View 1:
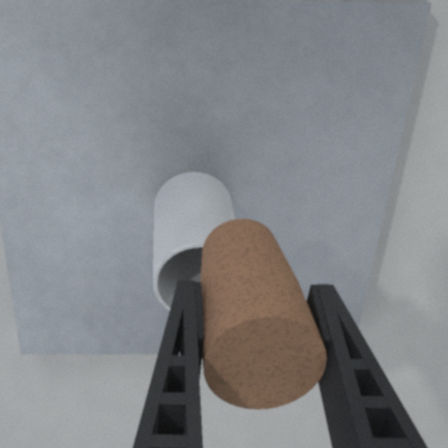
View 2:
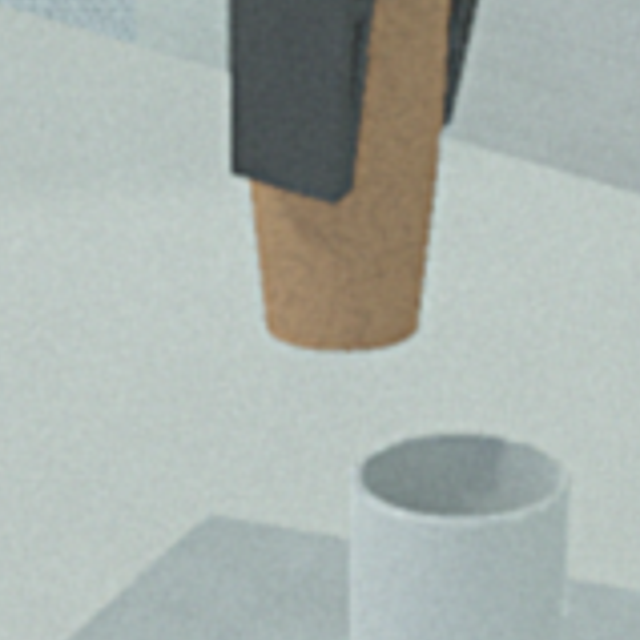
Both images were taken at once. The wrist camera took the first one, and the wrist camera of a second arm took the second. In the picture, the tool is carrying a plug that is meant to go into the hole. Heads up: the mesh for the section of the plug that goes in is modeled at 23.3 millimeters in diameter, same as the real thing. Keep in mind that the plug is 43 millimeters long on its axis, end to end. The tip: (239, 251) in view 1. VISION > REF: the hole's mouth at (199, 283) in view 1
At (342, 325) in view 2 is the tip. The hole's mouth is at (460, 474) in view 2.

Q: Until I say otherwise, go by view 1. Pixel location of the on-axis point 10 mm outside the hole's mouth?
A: (201, 304)
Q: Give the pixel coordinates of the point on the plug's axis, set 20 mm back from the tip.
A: (249, 297)
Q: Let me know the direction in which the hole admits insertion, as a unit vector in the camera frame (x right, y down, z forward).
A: [-0.02, -0.57, 0.82]
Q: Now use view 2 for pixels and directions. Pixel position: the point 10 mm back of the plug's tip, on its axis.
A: (342, 247)
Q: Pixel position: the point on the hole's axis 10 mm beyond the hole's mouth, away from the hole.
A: (461, 397)
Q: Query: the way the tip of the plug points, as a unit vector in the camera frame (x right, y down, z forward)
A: [-0.01, 0.89, 0.46]
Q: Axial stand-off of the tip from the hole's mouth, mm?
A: 13 mm
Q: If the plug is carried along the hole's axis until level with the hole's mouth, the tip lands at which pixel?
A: (343, 423)
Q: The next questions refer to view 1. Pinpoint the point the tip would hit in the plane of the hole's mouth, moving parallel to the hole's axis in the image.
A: (234, 225)
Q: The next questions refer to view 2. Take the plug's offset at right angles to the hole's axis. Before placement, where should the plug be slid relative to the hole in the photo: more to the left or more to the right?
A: It should be slid more to the right.
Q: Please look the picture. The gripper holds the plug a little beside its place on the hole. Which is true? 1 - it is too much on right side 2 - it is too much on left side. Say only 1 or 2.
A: 2
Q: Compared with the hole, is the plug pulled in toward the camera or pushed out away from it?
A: Pushed out
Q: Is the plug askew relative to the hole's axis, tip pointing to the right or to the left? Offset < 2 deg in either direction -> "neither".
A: neither
